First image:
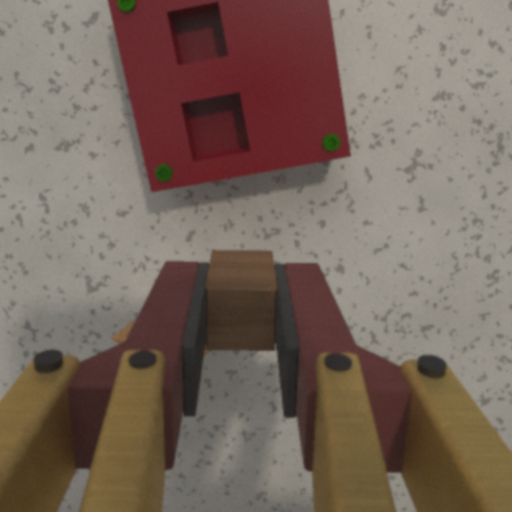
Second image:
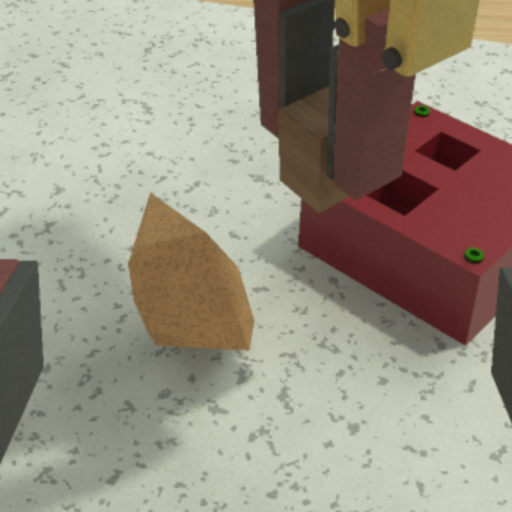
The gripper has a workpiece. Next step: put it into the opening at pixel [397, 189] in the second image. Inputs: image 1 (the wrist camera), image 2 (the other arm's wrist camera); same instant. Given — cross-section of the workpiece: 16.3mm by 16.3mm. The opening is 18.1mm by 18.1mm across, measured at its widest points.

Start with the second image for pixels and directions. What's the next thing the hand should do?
Swing the workpiece's back end 2° right and 4° away from the camera, pivoting on its leading end. Turn it 11° counterclockwise, as seen from its back end. Move the workpiece 20.8 mm right and 33.9 mm away from the camera. Then slide it straight in.
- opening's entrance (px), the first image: x=215, y=127
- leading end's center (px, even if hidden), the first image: x=241, y=277
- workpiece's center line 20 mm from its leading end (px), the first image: x=241, y=312
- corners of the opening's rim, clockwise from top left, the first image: x=180, y=103, x=239, y=91, x=250, y=151, x=192, y=162
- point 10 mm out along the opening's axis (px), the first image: x=213, y=130
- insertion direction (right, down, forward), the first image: [0.02, -0.21, 0.98]
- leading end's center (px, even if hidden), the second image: x=322, y=185
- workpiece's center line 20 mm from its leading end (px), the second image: x=324, y=124
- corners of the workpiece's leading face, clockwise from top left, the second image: x=281, y=181, x=326, y=158, x=364, y=188, x=318, y=212
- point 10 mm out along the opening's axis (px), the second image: x=401, y=162
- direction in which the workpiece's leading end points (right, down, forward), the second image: [0.01, 0.78, 0.63]
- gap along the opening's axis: 24.3 mm
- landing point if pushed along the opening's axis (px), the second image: x=317, y=254
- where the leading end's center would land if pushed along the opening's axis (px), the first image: x=243, y=250
